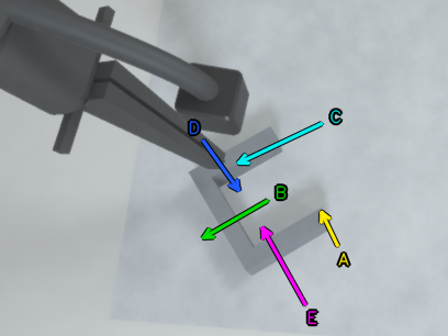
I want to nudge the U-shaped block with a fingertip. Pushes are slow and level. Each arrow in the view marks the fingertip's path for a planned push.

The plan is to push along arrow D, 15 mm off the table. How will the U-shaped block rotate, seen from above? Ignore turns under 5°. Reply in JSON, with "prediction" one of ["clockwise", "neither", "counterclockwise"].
{"prediction": "neither"}
